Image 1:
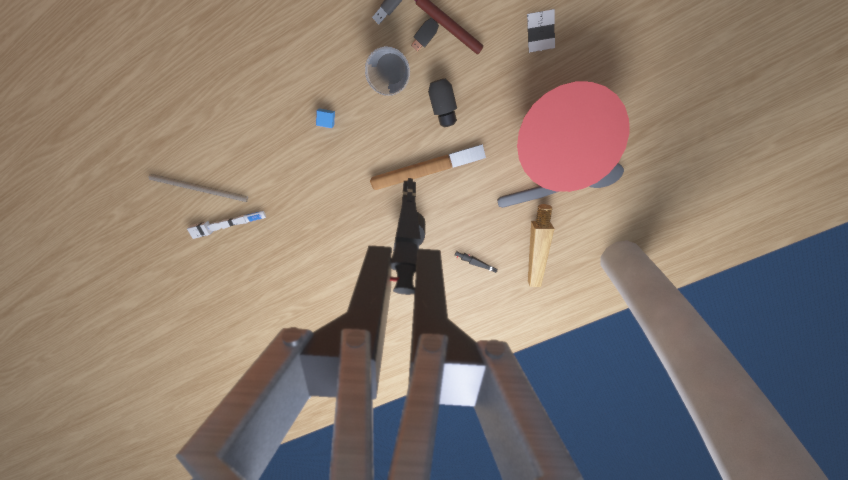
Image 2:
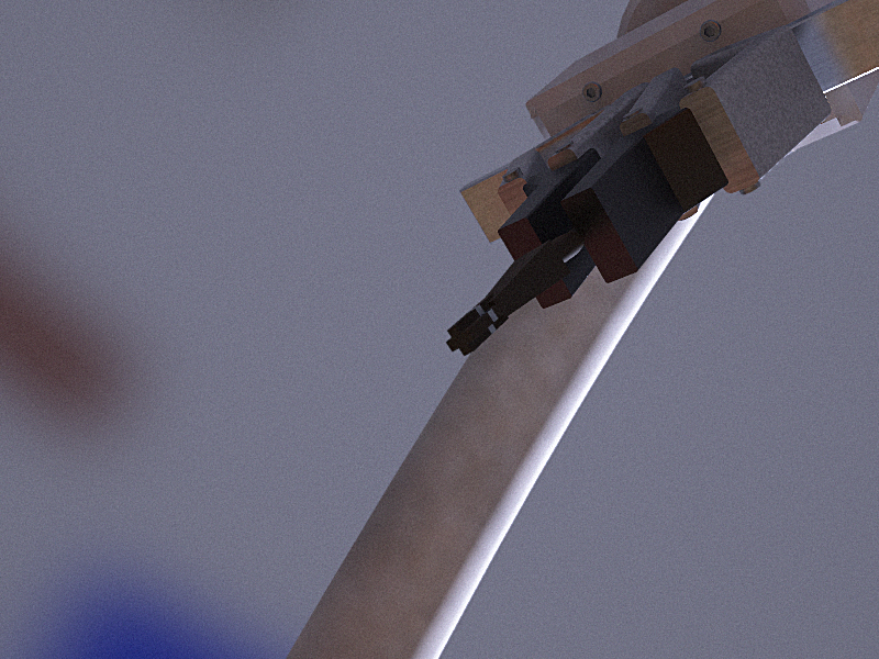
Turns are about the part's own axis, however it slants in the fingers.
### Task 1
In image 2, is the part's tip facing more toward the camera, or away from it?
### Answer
Toward
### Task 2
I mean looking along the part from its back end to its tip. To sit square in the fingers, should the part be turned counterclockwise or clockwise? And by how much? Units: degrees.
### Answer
Counterclockwise, 6.2°
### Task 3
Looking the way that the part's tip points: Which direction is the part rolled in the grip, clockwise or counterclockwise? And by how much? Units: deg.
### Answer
Clockwise, 6.2°
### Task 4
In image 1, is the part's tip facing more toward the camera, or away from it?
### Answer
Away
